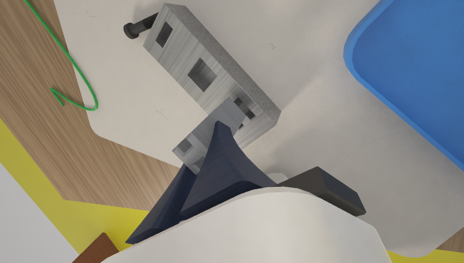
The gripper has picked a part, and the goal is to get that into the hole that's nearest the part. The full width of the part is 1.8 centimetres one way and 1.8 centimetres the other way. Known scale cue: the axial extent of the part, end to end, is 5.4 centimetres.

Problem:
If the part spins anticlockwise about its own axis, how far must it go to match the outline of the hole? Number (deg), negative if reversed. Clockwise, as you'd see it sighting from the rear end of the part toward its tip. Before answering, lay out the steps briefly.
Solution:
Across its tip, its midline runs from (221, 104) to (236, 121)
Matched to the hole, that would run from (221, 104) to (237, 120)
So it's rolled about 2° clockwise
Answer: 2
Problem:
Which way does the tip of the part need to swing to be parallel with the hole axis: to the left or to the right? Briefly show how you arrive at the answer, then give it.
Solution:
Tip at (229, 112)
50 mm back along its center line: (197, 151)
If it were straight, that would be at (193, 150)
The difference has a component of 3.6 px to the right
At about 1.79 px/mm, that's 3.6 / 1.79 = 2.0 mm
Its rear end leans asin(2.0 / 50) = 2° that way, so its tip points to the left
Answer: right
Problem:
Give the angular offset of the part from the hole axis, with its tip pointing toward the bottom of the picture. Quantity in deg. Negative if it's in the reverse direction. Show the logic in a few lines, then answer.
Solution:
Tip at (229, 112)
50 mm back along its center line: (197, 151)
If it were straight, that would be at (193, 150)
The difference has a component of 0.5 px toward the bottom of the picture
At about 1.65 px/mm, that's 0.5 / 1.65 = 0.3 mm
Its rear end leans asin(0.3 / 50) = 0° that way
Answer: 0
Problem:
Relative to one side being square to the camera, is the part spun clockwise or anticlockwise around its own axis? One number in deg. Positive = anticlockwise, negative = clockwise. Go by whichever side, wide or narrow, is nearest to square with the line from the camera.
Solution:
-8
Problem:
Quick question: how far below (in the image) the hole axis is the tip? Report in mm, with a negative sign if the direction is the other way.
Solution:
-3.7
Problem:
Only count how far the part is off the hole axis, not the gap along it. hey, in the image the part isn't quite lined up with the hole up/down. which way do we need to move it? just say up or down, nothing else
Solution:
down
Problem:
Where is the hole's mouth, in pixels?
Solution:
(238, 114)
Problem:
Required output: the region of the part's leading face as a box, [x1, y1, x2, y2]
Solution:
[216, 98, 243, 126]
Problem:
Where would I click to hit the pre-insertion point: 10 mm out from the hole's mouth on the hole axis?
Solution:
(233, 119)
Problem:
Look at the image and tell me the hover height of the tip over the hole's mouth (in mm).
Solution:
8.0 mm
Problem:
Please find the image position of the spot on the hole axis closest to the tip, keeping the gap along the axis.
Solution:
(234, 118)
